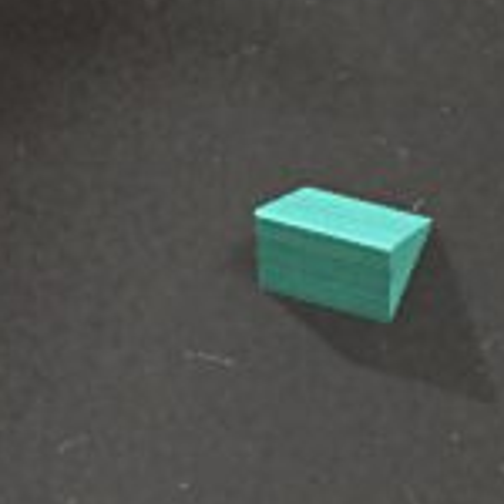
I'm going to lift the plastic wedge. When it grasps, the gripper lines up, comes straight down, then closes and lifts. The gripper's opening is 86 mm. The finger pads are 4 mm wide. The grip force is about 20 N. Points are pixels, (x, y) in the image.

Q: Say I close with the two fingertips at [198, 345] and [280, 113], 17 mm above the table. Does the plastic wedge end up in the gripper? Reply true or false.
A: false
